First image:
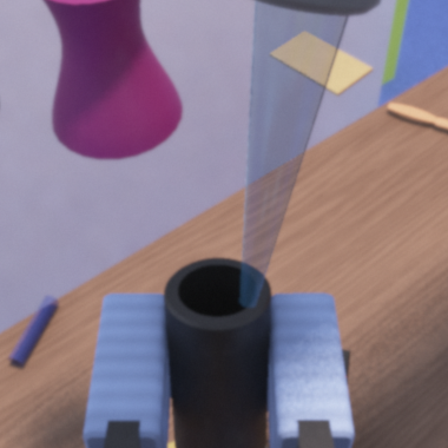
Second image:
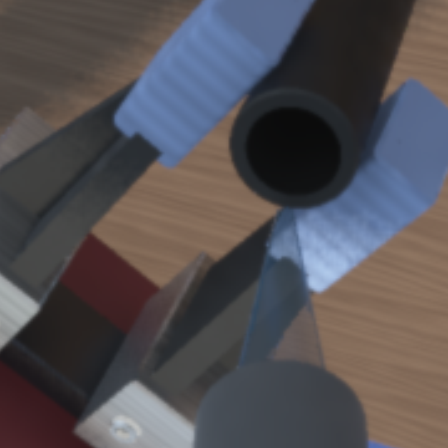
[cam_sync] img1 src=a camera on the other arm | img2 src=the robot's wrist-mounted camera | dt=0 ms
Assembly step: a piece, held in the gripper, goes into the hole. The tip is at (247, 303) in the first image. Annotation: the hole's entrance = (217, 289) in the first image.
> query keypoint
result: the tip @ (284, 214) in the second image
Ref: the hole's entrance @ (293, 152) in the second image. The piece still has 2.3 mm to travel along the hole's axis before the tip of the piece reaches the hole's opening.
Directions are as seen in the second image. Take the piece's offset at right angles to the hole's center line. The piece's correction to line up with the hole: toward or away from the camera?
Toward

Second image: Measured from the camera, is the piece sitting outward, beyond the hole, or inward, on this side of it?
Outward

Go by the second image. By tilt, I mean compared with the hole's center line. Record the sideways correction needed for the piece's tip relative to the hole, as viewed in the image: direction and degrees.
Right, 10.3°

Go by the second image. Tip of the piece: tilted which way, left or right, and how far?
10.3° to the left

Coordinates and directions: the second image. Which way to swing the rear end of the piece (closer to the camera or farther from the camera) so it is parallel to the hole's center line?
farther

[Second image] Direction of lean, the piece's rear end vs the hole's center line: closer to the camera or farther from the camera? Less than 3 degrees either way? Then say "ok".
closer
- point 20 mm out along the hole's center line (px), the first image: (215, 162)
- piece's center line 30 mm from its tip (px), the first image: (289, 76)
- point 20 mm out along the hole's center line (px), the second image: (254, 242)
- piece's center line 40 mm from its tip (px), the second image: (280, 434)
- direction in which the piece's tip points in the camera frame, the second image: [0.04, -0.61, 0.79]
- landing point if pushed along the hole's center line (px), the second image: (288, 204)
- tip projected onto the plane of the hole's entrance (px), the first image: (247, 316)

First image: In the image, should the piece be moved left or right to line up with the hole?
Left

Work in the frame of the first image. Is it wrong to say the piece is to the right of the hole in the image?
No
